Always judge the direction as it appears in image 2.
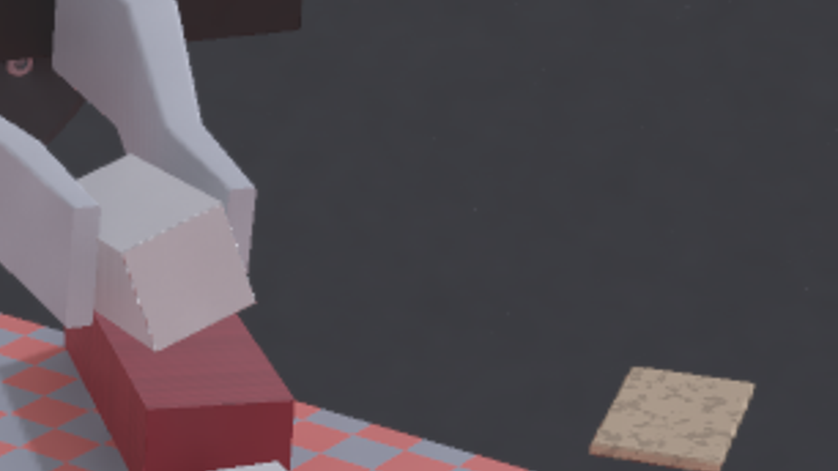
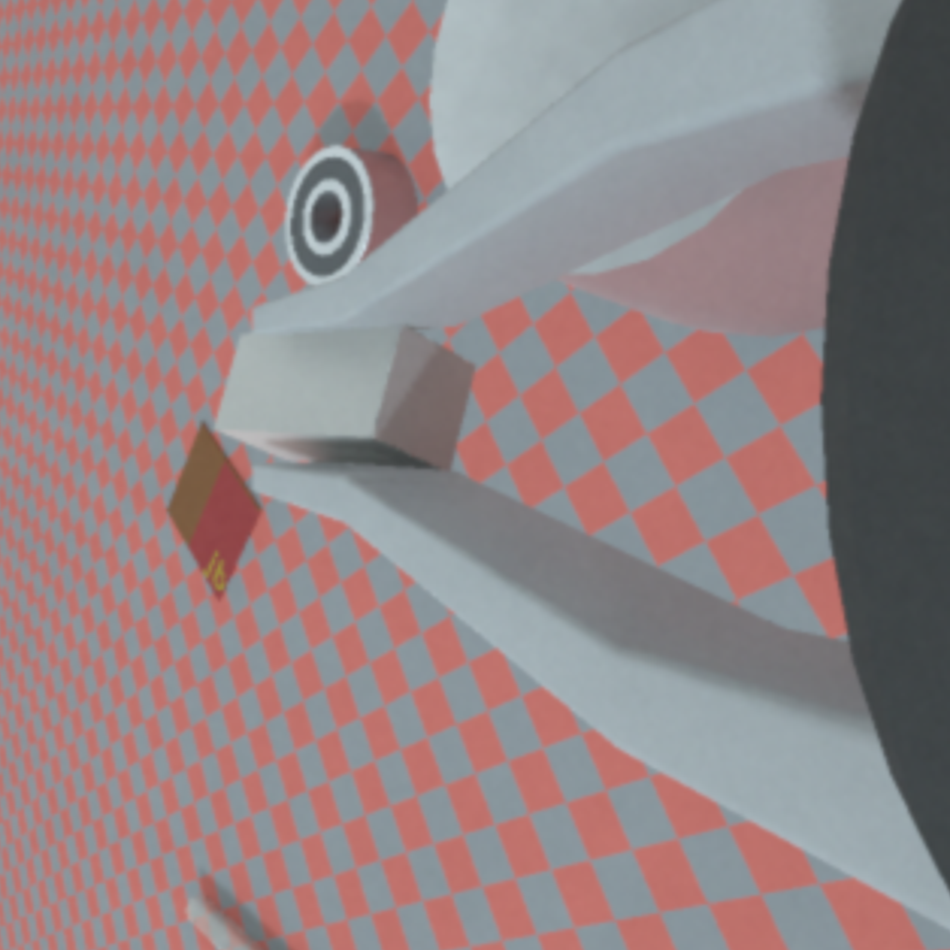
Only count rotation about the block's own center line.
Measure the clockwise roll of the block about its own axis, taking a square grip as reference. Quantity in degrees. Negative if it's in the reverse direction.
20

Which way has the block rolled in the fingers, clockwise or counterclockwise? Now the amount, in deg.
20 deg clockwise
